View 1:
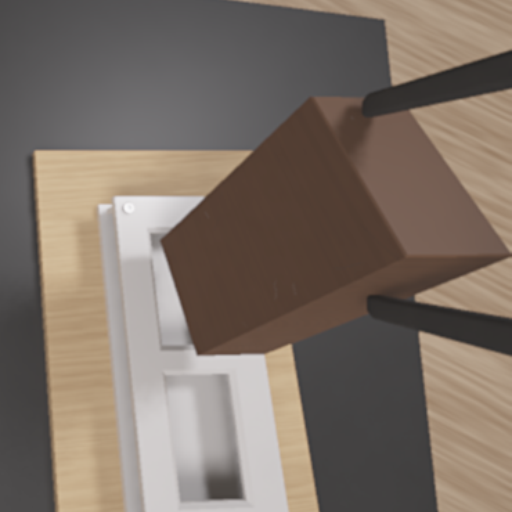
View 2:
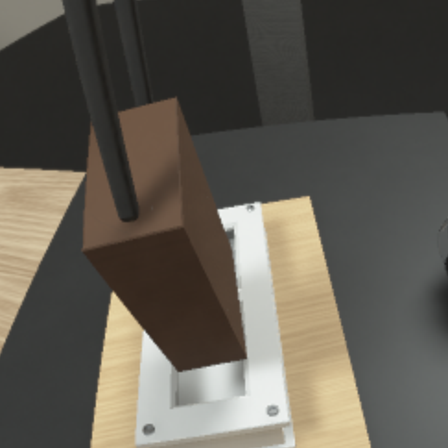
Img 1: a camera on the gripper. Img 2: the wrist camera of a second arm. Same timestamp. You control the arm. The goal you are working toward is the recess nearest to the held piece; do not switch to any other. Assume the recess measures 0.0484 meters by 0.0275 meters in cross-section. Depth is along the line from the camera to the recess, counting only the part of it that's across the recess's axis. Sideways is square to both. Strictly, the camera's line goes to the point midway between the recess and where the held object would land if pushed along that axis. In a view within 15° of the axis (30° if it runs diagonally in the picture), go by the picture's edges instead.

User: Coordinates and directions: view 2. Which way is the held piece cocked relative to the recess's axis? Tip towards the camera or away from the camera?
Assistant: away

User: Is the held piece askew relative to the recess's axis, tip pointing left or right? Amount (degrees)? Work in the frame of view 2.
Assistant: 6° right

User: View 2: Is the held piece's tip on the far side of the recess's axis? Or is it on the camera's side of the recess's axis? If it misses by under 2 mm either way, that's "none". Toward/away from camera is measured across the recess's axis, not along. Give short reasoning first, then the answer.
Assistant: View 2: tip at (206, 309), recess at (208, 351)
View 1: tip at (208, 294), recess at (188, 287)
Let g be the gap along the axis, d the offset away from view 2's camera, and s the offset to the right in view 2
s ≈ 4.4 mm
In view 2 it looks 15.4 mm out along the axis: 0.69 g + 0.72 d - 0.01 s = 15.4
In view 1 it looks 3.6 mm across the axis (down is positive): 0.99 d + 0.13 s = 3.6
Solving: g = 19.2 mm, d = 3.1 mm
So: far side
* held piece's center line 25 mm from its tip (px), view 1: (249, 268)
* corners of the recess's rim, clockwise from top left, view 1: (151, 231), (211, 231), (227, 344), (164, 345)
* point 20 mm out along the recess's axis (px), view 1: (217, 284)
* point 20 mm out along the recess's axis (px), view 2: (196, 316)
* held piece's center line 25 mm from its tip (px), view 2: (189, 277)
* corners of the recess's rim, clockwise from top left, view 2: (177, 315), (238, 304), (245, 392), (175, 404)
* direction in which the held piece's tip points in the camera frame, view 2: [0.09, 0.42, 0.90]
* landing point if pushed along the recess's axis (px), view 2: (217, 342)
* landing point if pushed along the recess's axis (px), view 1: (181, 296)

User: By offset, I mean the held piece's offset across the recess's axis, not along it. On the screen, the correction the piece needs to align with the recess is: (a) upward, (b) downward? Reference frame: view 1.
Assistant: (a) upward

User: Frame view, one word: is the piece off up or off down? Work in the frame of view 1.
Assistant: down

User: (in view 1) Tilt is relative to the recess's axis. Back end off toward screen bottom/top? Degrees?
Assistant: Toward screen top, 18°

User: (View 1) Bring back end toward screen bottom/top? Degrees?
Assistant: Toward screen bottom, 18°
